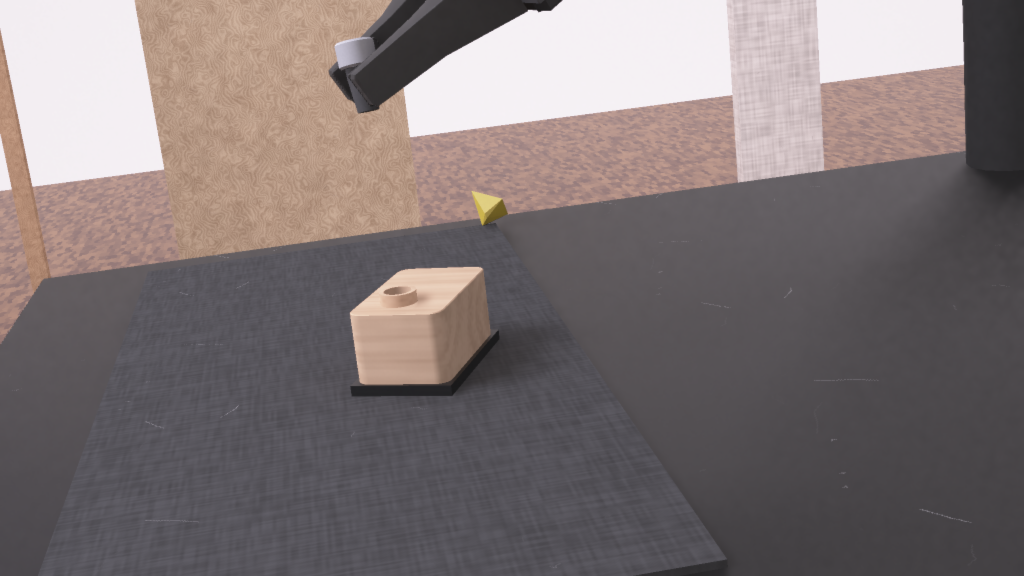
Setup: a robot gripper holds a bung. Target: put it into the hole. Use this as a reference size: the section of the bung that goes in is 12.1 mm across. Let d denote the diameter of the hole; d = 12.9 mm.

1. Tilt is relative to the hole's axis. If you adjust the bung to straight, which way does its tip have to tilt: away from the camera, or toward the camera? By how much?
Away from the camera, 12 degrees
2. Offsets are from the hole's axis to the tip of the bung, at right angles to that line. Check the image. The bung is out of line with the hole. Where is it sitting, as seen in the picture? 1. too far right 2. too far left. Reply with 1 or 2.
2
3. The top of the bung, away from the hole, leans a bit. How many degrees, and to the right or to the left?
5° to the left
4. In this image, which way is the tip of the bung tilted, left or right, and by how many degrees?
Right, 5 degrees
